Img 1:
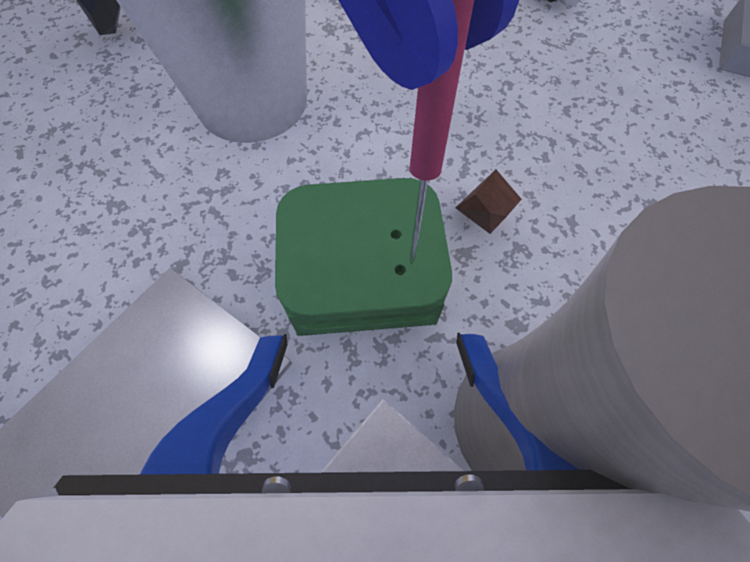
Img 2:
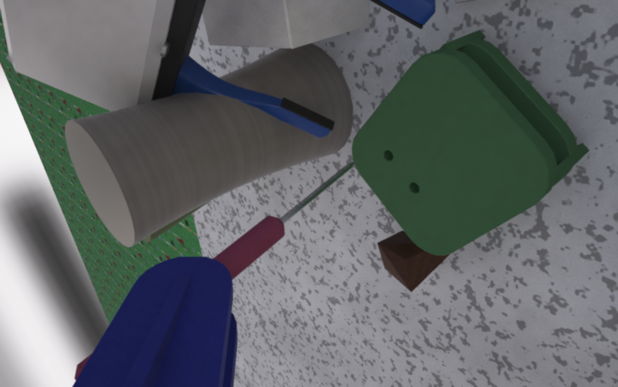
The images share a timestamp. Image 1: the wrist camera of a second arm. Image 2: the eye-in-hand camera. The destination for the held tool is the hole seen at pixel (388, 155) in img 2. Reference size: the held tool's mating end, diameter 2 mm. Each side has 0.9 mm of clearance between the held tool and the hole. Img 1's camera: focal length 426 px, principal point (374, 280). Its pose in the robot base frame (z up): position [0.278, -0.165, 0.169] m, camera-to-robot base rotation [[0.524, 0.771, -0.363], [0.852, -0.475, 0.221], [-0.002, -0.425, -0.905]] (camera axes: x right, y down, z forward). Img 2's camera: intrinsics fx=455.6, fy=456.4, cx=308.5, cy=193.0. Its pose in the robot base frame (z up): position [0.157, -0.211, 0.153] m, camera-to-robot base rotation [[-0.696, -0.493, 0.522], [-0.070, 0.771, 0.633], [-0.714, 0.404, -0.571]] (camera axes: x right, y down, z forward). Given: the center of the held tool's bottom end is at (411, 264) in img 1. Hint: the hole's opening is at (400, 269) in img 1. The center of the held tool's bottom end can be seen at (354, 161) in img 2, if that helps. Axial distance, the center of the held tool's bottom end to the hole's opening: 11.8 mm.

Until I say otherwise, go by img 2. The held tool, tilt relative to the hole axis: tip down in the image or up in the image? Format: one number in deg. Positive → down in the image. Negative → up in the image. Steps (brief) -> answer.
Tip at (354, 161)
50 mm back along its center line: (247, 249)
If it were straight, that would be at (234, 228)
The difference has a component of 24.1 px down in the image
At about 3.67 px/mm, that's 24.1 / 3.67 = 6.6 mm
Its rear end leans asin(6.6 / 50) = 8° that way, so its tip points up in the image
Answer: -8
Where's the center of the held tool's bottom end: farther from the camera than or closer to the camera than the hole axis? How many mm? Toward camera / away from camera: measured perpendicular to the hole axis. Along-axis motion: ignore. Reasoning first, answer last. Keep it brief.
Img 2: tip at (354, 161), hole at (388, 155)
Img 1: tip at (411, 264), hole at (400, 269)
Let g be the gap along the axis, d the offset away from img 2's camera, and s the offset downward in img 2
s ≈ -3.8 mm
In img 2 it looks 10.6 mm out along the axis: 0.7 g + 0.72 d + 0.01 s = 10.6
In img 1 it looks 3.3 mm across the axis (right is positive): 1.0 d + 0.01 s = 3.3
Solving: g = 11.8 mm, d = 3.3 mm
Answer: Farther, 3.3 mm
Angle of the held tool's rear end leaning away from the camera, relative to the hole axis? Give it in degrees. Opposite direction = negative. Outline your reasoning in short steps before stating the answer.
If it were straight, the held tool would be seen about 48° from end-on
It's seen about 48° from end-on
Its rear end leans 48 - 48 = 0°
Answer: 0
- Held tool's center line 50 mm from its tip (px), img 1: (431, 130)
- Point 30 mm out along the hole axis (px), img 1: (405, 220)
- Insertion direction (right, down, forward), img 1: [0.00, 0.43, 0.91]
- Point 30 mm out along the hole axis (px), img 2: (327, 190)
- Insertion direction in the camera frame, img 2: [0.71, -0.40, 0.57]
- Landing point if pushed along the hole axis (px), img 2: (376, 149)
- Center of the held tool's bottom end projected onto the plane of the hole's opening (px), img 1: (408, 280)
